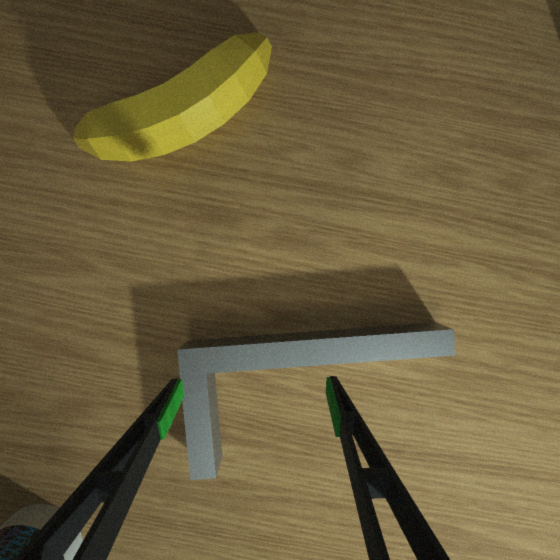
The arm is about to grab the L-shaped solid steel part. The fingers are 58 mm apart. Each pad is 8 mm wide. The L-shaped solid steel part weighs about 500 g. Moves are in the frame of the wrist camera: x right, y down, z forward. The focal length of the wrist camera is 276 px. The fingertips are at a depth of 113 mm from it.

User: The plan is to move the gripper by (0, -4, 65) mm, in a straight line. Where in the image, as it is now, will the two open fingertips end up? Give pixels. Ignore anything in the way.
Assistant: (218, 340) and (308, 339)

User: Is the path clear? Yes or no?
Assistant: No

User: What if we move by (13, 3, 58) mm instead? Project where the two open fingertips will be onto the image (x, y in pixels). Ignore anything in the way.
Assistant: (237, 355) and (331, 354)

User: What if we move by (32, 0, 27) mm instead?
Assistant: (266, 366) and (381, 364)

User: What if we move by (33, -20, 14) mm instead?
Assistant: (265, 331) and (391, 329)

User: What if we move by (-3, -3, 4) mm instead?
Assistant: (178, 376) and (316, 374)
